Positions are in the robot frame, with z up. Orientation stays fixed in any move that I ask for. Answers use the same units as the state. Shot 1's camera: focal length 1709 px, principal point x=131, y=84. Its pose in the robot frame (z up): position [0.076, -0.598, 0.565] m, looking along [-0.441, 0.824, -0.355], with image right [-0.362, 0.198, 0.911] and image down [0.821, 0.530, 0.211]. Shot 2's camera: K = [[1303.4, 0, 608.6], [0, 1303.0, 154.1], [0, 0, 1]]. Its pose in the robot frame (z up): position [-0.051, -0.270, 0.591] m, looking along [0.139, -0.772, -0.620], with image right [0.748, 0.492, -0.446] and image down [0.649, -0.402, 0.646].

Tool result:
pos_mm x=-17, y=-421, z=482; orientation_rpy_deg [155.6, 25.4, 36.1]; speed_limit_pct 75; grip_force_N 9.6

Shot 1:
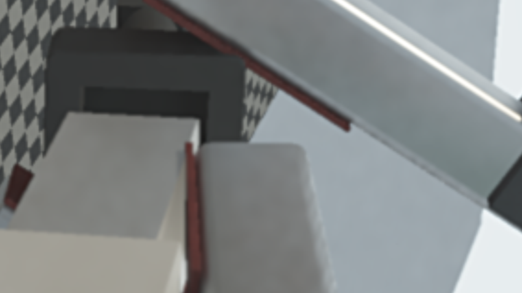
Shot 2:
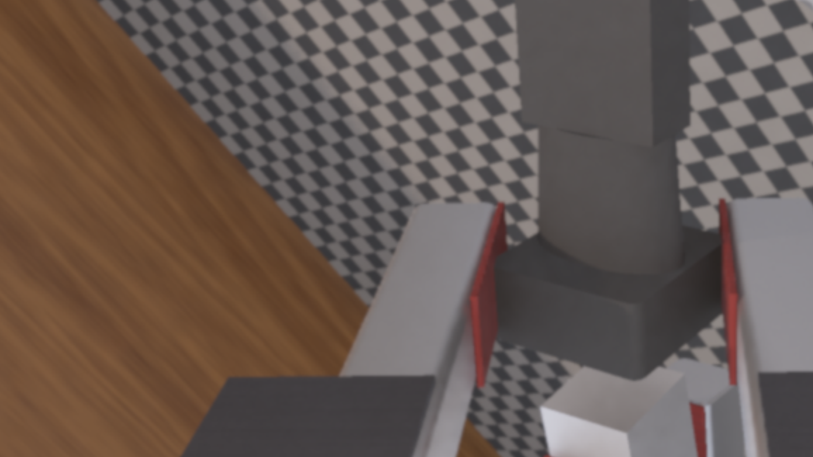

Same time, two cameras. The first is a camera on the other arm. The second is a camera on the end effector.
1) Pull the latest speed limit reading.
75%
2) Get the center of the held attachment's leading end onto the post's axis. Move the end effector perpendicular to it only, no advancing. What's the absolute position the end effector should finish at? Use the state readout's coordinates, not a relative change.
x=-18, y=-422, z=483
